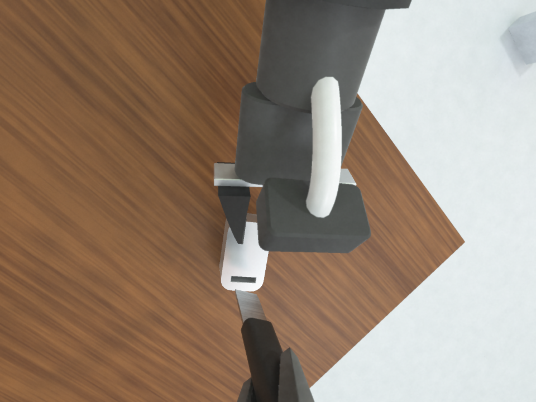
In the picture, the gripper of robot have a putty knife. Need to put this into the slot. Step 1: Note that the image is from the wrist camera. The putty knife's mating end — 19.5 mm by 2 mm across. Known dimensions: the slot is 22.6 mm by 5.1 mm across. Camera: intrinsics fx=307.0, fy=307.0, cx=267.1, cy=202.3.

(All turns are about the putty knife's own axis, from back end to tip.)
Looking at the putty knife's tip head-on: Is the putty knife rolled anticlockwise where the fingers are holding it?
no
